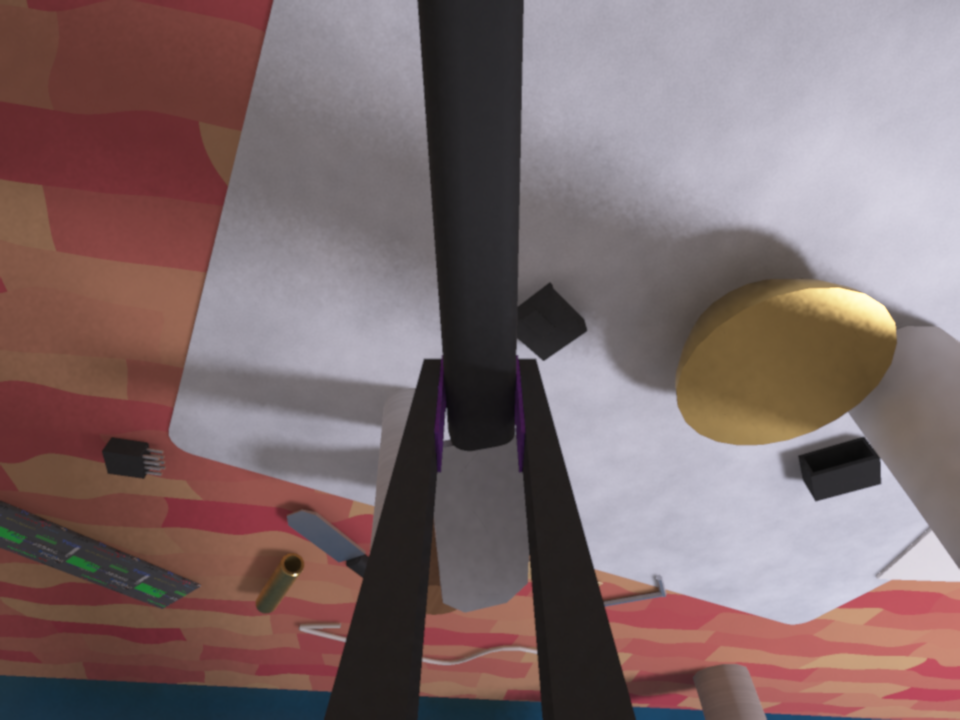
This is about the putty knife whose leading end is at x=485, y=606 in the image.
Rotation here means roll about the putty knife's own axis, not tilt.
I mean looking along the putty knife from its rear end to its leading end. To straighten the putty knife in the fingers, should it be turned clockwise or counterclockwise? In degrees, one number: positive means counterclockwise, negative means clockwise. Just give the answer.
-13
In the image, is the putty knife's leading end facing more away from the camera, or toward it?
away
